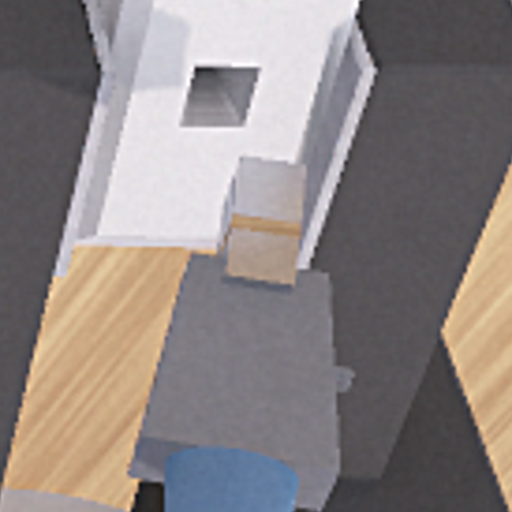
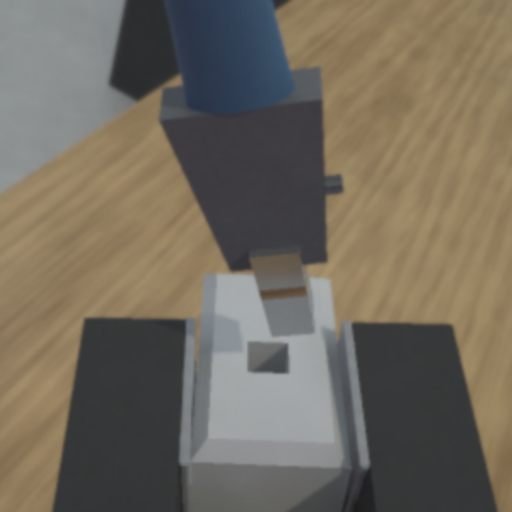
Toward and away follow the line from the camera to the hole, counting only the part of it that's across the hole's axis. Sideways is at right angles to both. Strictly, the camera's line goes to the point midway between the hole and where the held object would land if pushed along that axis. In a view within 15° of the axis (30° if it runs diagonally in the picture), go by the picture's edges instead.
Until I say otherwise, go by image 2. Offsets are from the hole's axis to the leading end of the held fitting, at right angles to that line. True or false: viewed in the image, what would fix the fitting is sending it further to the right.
False
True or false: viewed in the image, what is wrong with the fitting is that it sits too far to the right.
True
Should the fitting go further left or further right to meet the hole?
left
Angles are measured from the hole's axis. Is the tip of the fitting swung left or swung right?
It's swung right.
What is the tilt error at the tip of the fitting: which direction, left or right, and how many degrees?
Right, 11.2°
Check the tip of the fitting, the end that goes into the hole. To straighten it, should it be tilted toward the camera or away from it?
Toward the camera
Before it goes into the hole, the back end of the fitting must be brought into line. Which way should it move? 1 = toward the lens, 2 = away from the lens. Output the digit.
2
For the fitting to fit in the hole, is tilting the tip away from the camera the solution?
No
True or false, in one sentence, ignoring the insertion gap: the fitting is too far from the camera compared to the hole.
False, it is not too far from the camera.
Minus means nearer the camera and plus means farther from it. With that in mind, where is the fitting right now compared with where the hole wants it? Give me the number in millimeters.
-2.4 mm
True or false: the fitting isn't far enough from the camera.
True
